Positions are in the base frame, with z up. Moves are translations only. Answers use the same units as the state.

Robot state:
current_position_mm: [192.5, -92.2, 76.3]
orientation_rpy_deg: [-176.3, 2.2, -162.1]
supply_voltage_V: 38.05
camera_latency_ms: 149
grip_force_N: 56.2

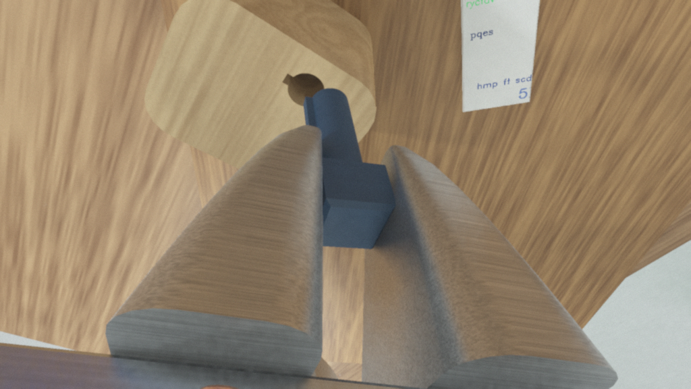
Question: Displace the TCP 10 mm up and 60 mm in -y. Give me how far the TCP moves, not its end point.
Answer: [0.0, -60.0, 10.0]
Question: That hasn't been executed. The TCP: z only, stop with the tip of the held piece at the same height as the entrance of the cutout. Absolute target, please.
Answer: [192.5, -92.2, 65.0]
